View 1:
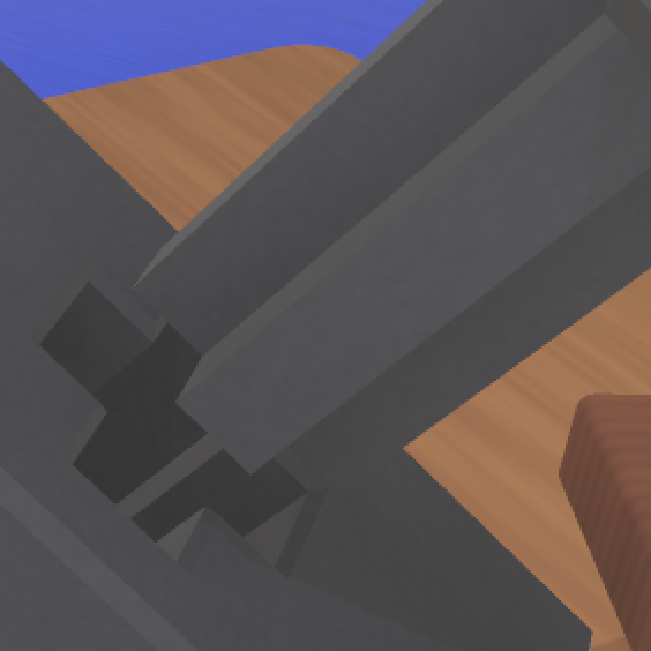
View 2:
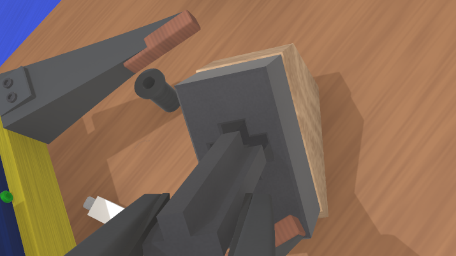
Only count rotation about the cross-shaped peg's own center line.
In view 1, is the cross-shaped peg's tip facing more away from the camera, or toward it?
away

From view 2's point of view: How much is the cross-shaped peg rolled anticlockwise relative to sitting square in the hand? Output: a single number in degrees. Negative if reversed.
+13

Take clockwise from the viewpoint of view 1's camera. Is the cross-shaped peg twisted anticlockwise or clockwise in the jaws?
anticlockwise
